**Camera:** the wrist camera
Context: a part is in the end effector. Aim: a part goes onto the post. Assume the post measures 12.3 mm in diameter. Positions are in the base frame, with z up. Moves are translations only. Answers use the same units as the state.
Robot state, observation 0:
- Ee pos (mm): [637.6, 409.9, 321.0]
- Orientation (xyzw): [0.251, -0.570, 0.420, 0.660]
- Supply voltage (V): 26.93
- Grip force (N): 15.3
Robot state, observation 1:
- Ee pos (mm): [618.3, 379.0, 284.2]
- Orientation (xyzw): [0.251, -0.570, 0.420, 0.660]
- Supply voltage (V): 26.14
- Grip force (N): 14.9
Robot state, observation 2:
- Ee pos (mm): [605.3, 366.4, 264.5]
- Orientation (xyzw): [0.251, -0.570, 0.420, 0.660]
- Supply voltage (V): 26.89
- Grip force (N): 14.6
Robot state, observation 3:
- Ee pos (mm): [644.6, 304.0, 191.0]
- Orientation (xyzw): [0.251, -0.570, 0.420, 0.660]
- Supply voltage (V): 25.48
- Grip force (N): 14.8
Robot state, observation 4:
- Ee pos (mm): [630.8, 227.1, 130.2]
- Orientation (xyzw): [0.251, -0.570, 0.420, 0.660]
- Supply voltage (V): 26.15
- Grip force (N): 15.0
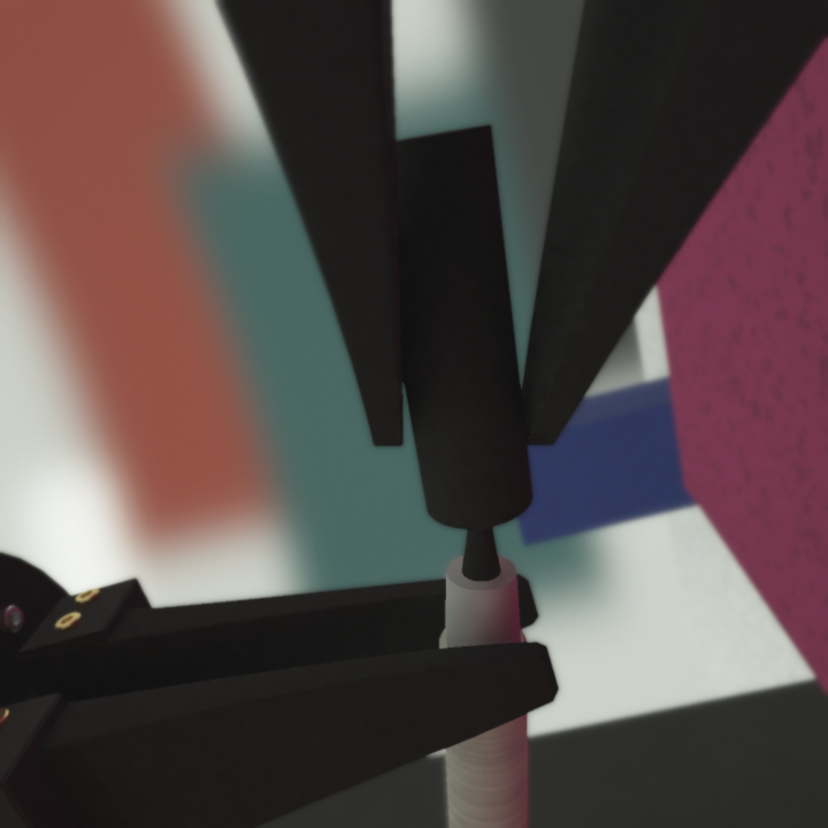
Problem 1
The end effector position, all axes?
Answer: [630.8, 227.1, 130.2]

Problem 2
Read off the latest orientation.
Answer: [0.251, -0.570, 0.420, 0.660]
